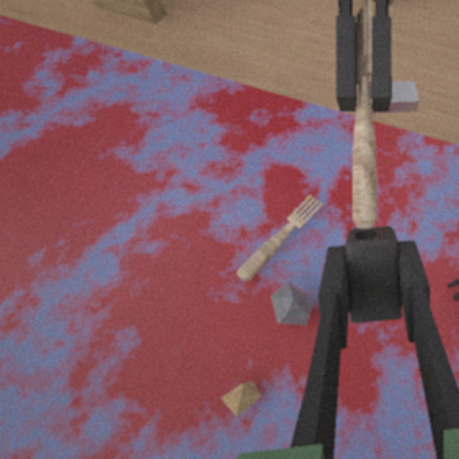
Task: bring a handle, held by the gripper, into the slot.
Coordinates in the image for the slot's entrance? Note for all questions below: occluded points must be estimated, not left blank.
[365, 234]

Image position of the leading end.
[364, 227]

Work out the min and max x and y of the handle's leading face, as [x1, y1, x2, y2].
[357, 226, 371, 228]

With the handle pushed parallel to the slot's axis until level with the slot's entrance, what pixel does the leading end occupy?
[365, 235]

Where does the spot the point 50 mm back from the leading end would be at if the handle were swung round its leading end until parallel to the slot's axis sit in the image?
[357, 122]

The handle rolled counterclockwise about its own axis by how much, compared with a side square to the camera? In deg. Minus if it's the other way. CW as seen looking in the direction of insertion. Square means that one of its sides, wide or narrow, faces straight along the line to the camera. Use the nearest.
20

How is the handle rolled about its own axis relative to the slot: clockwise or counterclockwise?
Counterclockwise

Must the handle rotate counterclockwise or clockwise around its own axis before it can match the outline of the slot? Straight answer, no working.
Clockwise

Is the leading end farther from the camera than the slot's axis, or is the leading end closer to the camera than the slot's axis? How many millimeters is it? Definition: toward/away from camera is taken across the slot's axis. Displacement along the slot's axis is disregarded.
Hard to tell from this view: probably between 7.0 mm closer and 5.0 mm farther. I'd look again from closer, or from another side.

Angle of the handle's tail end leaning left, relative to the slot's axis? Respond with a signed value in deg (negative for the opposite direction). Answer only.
-3

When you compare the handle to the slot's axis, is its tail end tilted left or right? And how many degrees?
Right, 3 degrees

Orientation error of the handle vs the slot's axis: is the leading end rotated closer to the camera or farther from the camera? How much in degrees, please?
Closer, 9 degrees

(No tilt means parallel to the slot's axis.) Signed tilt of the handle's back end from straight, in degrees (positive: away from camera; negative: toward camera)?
+9°

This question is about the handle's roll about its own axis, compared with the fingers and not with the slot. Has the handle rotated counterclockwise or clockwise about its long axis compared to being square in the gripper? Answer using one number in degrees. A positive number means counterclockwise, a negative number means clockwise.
20

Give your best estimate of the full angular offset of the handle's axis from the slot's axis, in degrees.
10 degrees
